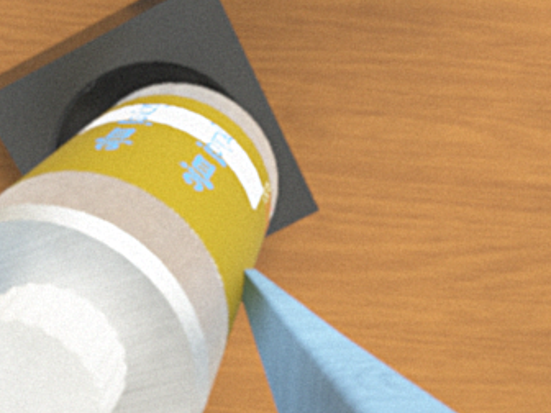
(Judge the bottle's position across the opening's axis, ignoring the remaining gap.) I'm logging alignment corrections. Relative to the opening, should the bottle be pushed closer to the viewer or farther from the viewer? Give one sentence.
It should be pushed farther from the viewer.
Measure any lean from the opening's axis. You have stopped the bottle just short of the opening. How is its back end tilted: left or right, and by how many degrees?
Left, 21°
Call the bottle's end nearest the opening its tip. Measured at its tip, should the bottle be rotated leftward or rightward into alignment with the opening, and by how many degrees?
Leftward, 21°
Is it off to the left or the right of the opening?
right
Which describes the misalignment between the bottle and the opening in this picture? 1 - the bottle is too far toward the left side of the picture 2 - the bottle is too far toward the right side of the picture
2
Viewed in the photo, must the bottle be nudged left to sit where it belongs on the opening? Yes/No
Yes
